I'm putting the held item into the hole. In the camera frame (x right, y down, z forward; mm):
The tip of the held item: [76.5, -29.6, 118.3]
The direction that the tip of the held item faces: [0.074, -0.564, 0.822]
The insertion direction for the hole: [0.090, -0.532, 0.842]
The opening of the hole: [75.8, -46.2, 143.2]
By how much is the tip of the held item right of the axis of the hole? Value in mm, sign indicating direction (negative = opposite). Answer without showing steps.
+3.4

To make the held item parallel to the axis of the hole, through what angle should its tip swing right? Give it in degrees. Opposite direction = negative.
+1

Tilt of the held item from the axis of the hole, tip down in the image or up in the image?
up

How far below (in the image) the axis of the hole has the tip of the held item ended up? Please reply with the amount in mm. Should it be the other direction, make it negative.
+0.8
